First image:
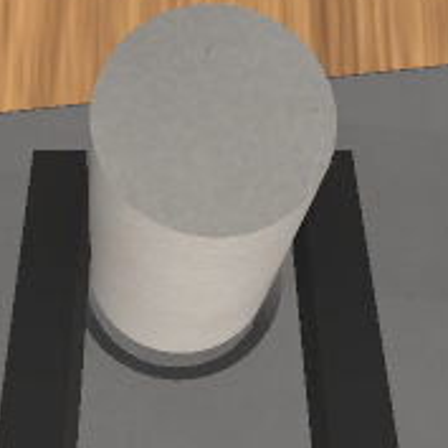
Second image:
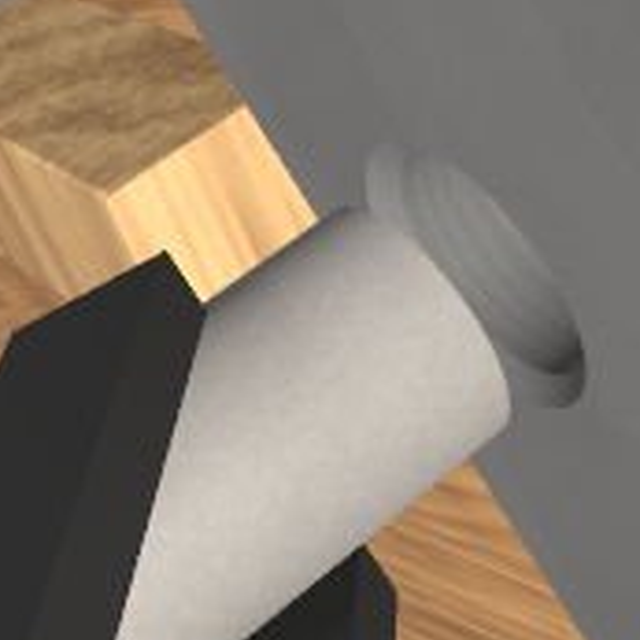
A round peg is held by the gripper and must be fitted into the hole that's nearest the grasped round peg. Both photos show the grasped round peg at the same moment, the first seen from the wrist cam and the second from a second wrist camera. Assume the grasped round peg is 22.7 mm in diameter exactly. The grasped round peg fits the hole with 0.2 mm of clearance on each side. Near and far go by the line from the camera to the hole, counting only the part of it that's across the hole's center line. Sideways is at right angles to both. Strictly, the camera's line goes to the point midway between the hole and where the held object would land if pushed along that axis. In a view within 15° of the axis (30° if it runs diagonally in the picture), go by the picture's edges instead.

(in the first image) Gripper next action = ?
It's lined up and straight, so guide it straight in.
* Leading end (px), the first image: [179, 261]
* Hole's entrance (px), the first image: [177, 273]
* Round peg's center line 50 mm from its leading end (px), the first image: [212, 124]
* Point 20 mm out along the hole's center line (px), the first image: [187, 230]
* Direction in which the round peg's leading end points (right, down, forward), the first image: [-0.06, 0.35, 0.94]
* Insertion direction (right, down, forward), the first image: [-0.06, 0.35, 0.94]
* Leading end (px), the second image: [414, 321]
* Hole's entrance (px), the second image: [471, 277]
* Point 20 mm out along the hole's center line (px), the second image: [286, 418]
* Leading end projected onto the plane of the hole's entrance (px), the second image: [472, 277]
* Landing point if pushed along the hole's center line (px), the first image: [177, 273]

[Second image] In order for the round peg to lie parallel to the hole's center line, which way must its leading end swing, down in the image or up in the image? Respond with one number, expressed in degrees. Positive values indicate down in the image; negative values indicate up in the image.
0
